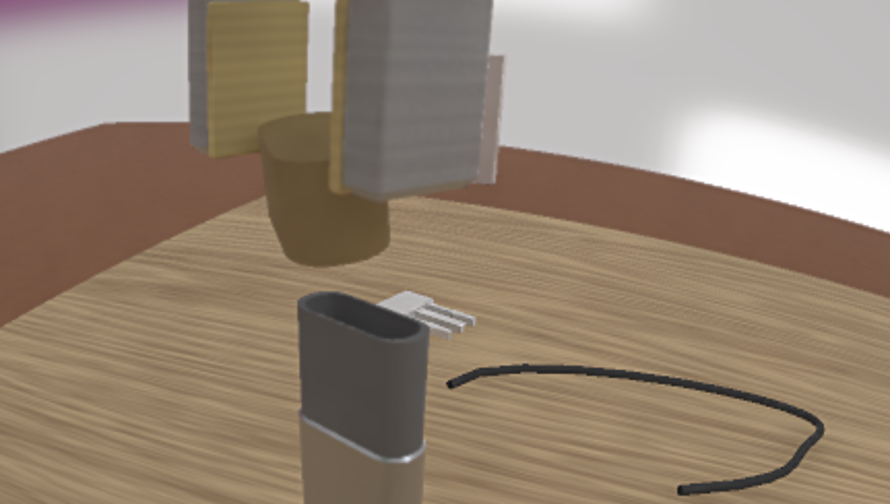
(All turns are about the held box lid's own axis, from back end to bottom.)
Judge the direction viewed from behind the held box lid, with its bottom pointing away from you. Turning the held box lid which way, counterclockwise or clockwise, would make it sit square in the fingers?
Counterclockwise
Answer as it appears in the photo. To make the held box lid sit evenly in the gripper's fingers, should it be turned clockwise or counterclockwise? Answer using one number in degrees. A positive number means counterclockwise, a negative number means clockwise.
25.3
